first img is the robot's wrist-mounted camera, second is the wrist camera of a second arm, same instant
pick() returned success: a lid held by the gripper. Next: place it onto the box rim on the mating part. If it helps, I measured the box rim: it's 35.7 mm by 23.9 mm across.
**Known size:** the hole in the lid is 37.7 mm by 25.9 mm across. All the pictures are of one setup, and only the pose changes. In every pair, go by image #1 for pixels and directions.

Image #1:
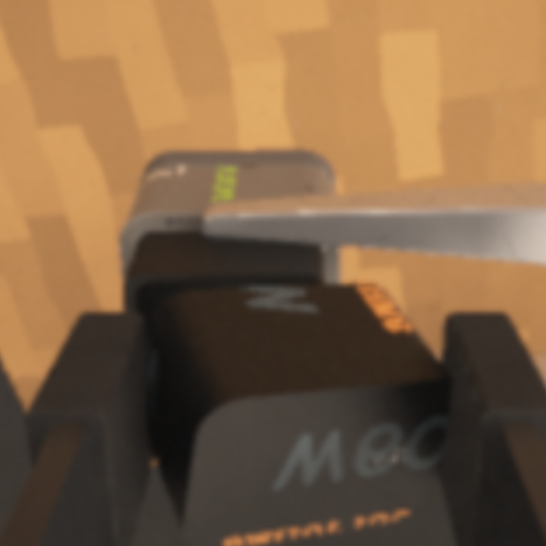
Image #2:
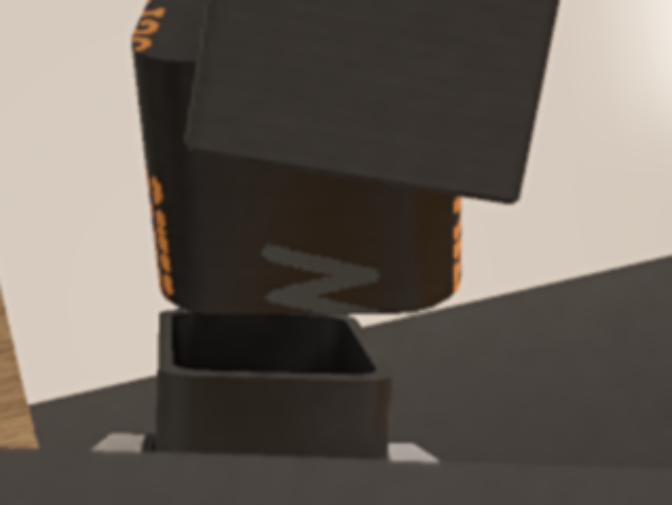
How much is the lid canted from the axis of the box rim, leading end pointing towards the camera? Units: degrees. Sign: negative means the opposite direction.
5.5

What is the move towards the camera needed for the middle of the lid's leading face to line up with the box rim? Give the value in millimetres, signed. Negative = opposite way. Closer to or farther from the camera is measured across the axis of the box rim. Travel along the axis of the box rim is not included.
-5.0

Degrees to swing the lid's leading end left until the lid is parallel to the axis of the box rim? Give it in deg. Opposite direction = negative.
-21.4

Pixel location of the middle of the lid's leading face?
(265, 360)

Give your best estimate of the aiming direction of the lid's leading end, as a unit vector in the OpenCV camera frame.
[-0.35, -0.55, 0.76]

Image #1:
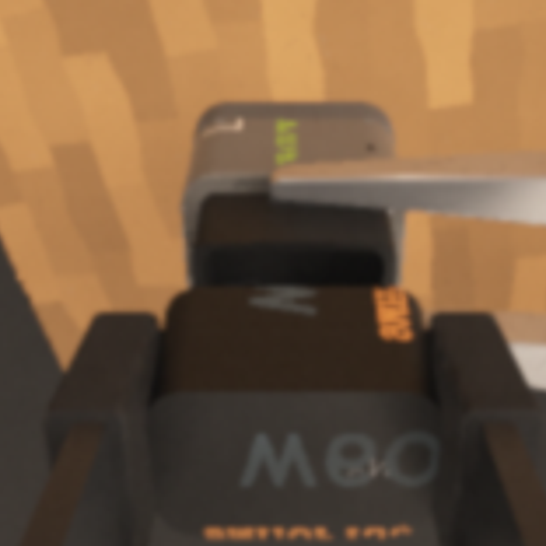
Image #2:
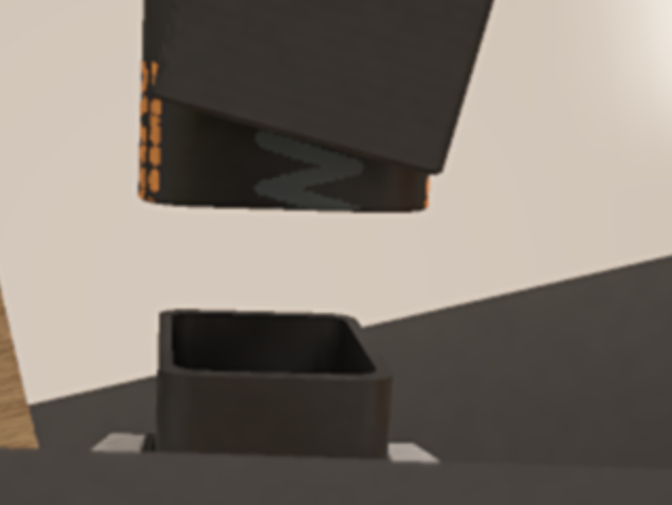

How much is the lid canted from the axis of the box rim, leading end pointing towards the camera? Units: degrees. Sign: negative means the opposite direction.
0.0

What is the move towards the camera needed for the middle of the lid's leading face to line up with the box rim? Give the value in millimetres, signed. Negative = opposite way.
0.0

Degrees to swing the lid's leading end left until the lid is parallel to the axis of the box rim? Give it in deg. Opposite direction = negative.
0.0

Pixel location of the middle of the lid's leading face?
(293, 359)

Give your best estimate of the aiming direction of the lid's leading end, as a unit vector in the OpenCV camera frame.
[0.00, -0.56, 0.83]

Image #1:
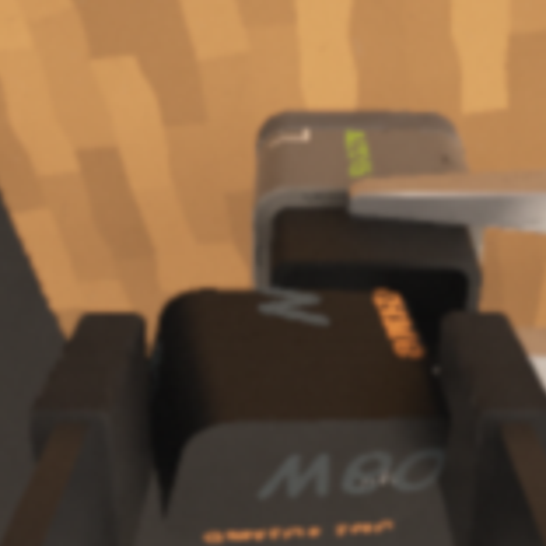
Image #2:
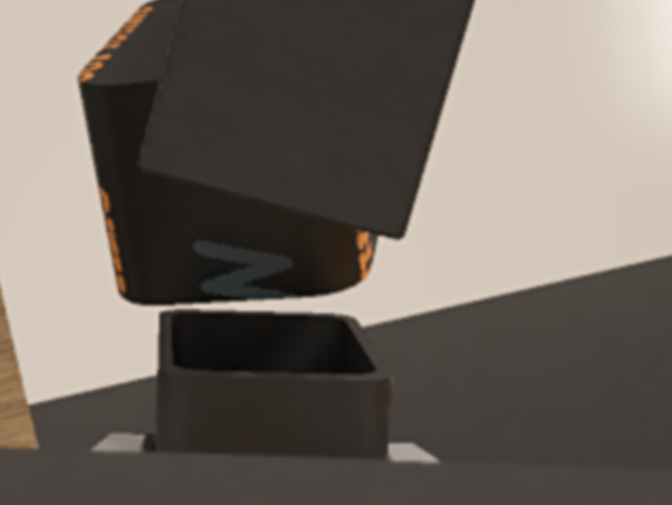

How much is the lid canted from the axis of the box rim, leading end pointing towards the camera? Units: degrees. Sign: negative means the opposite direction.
11.8

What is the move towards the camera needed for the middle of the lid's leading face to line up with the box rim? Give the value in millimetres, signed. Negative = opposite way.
-1.3

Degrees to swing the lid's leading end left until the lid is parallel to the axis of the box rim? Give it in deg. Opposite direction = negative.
-12.3

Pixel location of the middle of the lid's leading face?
(274, 353)

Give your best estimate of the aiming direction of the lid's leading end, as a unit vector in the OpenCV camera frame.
[-0.22, -0.69, 0.68]

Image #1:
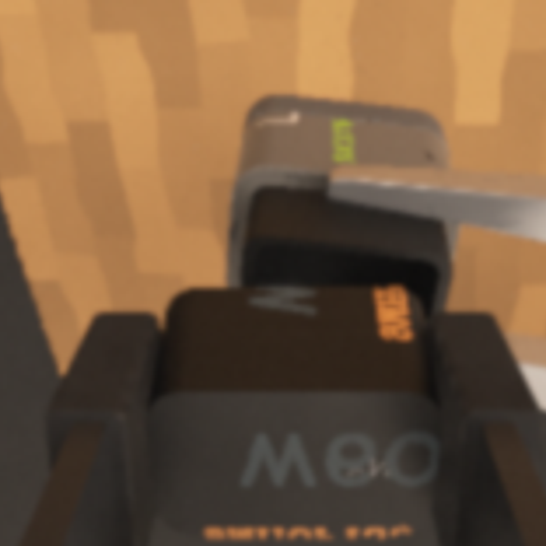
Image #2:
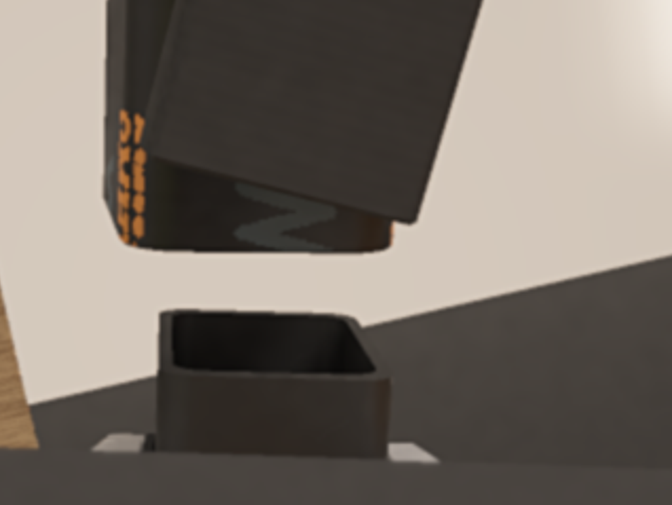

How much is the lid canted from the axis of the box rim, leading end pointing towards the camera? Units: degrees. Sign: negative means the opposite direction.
0.3

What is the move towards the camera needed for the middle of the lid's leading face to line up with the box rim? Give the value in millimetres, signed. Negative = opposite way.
2.6

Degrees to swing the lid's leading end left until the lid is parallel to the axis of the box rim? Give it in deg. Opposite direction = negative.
-2.1

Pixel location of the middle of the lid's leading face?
(294, 359)

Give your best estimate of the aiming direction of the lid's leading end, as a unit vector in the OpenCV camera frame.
[0.00, -0.56, 0.83]

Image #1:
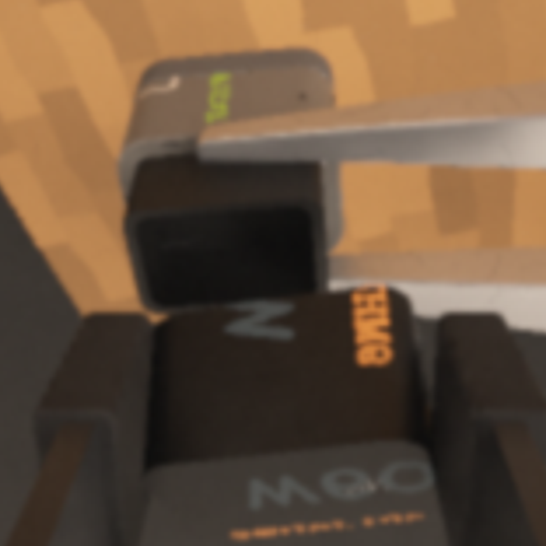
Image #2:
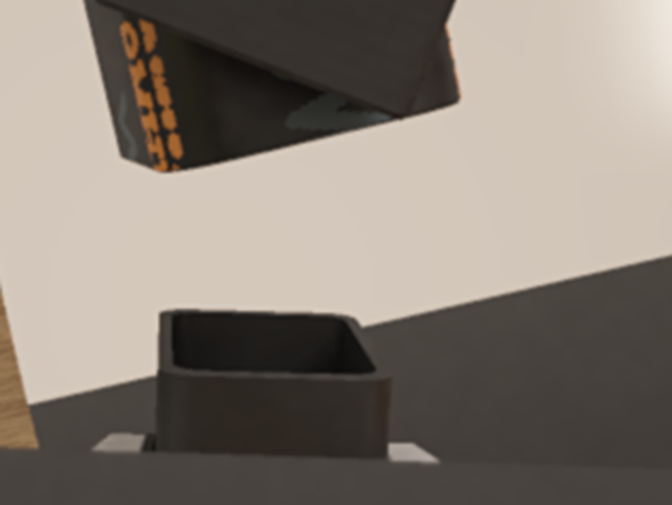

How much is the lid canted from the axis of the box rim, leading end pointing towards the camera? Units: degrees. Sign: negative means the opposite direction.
14.7

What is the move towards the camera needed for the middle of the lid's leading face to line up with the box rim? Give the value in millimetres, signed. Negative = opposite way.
-0.8

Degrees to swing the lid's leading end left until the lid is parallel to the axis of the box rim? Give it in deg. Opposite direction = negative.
-1.3

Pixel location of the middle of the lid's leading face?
(292, 348)

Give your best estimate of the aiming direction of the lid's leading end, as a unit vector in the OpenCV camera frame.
[-0.02, -0.82, 0.58]
